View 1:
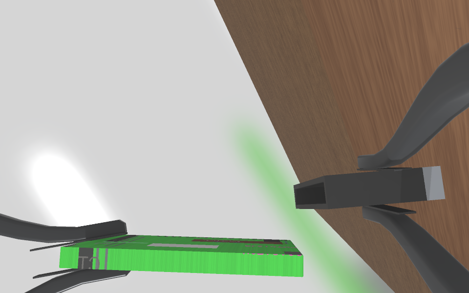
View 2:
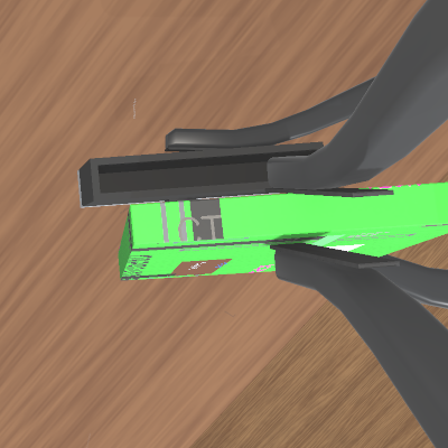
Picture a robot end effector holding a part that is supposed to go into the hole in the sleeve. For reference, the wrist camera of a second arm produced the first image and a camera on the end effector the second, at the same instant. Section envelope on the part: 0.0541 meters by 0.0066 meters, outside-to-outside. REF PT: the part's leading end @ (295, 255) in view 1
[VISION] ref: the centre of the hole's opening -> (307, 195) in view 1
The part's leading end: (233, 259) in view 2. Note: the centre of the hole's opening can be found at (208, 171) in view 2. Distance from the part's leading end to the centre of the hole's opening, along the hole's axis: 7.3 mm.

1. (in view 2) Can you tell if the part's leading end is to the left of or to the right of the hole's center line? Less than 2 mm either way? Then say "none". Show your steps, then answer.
Leading end at (233, 259), hole at (208, 171)
Gap along the axis ≈ 7.3 mm
Pushed straight in, it lands at (225, 259)
Its miss has a component of 14.7 px right
Scale that way ≈ 4.06 px/mm
Offset = 14.7 / 4.06 = 3.6 mm
Answer: Right
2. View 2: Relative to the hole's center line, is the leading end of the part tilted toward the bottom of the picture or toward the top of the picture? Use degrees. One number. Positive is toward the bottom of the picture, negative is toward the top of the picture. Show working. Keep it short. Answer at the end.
Leading end at (233, 259)
50 mm back along its center line: (270, 234)
If it were straight, that would be at (298, 262)
The difference has a component of 28.5 px toward the top of the picture
At about 5.35 px/mm, that's 28.5 / 5.35 = 5.3 mm
Its tail end leans asin(5.3 / 50) = 6° that way, so its leading end points toward the bottom of the picture
Answer: 6
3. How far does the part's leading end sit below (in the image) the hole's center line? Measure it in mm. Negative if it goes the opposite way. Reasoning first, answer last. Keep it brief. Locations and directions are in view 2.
Leading end at (233, 259), hole at (208, 171)
Gap along the axis ≈ 7.3 mm
Pushed straight in, it lands at (225, 259)
Its miss has a component of 88.1 px toward the bottom of the picture
Scale that way ≈ 4.04 px/mm
Offset = 88.1 / 4.04 = 21.8 mm
Answer: 21.8
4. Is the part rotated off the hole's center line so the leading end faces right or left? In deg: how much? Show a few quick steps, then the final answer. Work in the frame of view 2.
Leading end at (233, 259)
50 mm back along its center line: (270, 234)
If it were straight, that would be at (298, 262)
The difference has a component of 25.9 px left
At about 5.36 px/mm, that's 25.9 / 5.36 = 4.8 mm
Its tail end leans asin(4.8 / 50) = 6° that way, so its leading end points right
Answer: 6° right
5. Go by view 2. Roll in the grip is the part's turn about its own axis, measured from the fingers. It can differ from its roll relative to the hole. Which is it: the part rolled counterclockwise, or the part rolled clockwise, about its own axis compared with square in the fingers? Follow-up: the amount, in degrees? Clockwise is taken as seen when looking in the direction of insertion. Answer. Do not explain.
0°
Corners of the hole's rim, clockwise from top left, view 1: (294, 189), (323, 181), (326, 203), (296, 204)
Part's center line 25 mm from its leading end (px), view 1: (229, 253)
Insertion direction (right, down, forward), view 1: [1.00, -0.08, 0.04]
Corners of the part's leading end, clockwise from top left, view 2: (117, 253), (348, 238), (352, 266), (120, 280)
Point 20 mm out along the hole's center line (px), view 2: (227, 164)
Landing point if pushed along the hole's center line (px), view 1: (315, 253)
